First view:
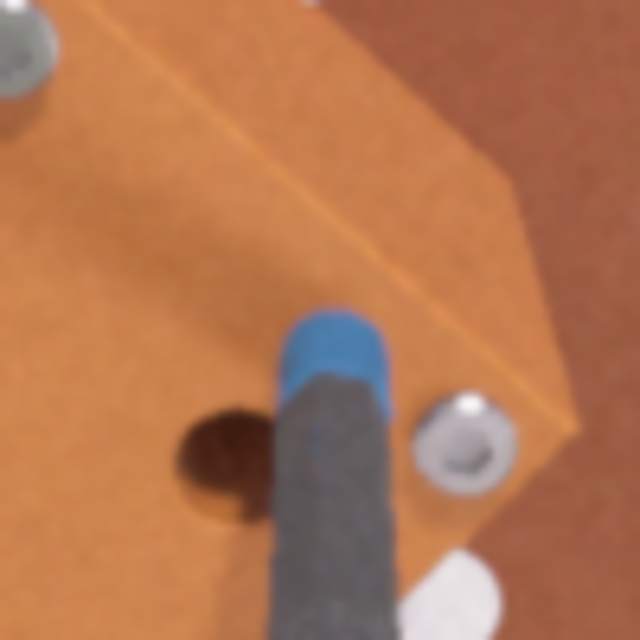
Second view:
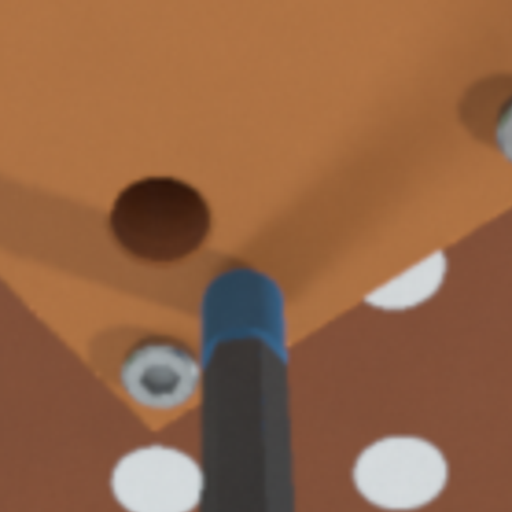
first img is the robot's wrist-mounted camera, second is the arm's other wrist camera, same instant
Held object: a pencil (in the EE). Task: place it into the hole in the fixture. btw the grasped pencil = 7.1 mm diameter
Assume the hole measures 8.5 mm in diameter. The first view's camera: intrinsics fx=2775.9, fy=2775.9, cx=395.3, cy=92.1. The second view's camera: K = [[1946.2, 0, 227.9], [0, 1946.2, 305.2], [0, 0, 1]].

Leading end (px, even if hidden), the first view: (334, 355)
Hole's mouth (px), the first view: (237, 470)
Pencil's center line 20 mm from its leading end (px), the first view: (334, 478)
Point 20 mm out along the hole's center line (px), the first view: (236, 611)
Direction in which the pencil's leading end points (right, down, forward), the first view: [-0.02, -0.27, 0.96]
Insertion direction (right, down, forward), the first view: [-0.05, -0.29, 0.96]
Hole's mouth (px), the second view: (160, 222)
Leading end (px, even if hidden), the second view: (242, 298)
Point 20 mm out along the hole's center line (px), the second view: (147, 356)
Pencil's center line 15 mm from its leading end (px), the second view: (244, 396)
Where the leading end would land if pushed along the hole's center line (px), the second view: (242, 296)
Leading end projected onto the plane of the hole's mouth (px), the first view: (334, 354)

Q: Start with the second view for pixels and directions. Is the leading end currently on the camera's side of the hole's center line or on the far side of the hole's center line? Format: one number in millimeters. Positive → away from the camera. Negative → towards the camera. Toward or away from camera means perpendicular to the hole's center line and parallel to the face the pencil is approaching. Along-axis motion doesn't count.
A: 7.1

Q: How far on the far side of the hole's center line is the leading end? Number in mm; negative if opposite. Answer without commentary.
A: 7.1

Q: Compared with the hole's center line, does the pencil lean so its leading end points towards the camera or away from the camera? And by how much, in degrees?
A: 1° away

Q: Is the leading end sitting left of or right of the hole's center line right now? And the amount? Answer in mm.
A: 7.5 mm right

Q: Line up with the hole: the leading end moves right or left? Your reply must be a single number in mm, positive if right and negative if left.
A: -7.5

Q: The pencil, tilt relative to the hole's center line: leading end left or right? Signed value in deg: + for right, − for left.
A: -1

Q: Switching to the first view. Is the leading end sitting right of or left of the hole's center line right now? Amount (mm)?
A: 6.6 mm right

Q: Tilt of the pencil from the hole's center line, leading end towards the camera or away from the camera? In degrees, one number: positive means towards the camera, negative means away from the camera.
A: -1

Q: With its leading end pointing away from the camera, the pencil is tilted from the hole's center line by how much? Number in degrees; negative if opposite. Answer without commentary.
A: 1
